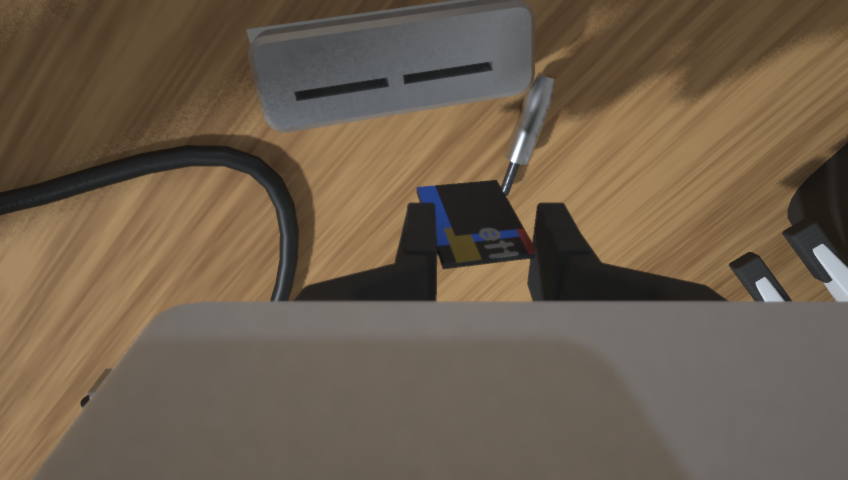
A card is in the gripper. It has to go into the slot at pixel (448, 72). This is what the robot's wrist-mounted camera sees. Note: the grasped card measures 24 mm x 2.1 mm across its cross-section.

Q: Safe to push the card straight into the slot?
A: No. Swing the card's back end 12.7° toward the top of the picture, pivoting on its leading end. Roll it 6.3° anticlockwise, as seen from its back end. Move the card 2.5 mm to the left and 31.1 mm toward the top of the picture. Then guide it straight in.
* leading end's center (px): [456, 185]
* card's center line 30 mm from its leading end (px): [488, 255]
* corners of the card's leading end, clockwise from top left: [416, 186], [496, 179], [495, 185], [416, 192]
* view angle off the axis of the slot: 16.8°
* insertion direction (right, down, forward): [-0.19, -0.48, 0.86]
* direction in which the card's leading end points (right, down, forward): [-0.21, -0.65, 0.73]
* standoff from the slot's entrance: 3.4 mm
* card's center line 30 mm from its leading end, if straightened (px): [487, 233]
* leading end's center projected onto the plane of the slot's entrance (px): [454, 181]
